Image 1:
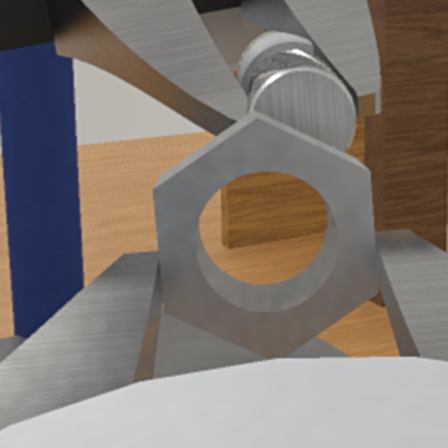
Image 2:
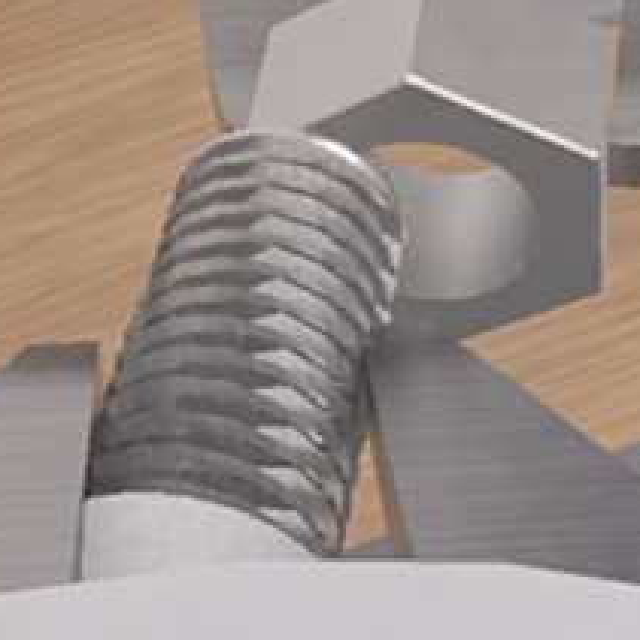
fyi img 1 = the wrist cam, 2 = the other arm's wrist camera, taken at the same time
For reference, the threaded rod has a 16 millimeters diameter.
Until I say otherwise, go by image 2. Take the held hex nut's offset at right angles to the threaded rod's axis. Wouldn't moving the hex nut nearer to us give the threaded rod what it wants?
Yes
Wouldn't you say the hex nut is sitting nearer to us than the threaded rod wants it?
No
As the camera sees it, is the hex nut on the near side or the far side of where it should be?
the far side
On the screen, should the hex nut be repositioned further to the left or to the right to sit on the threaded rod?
It should be repositioned further to the left.
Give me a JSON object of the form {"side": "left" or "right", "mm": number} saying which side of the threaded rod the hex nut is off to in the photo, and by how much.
{"side": "right", "mm": 9}
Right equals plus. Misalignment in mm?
9 mm
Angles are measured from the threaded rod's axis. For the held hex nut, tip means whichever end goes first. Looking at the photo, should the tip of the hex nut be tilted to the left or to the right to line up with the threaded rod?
To the left.
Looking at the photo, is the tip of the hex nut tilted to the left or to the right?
To the right.
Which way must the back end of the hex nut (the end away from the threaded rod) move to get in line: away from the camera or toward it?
Away from the camera
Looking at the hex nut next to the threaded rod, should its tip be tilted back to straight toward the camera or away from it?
Its tip should be tilted back toward the camera.
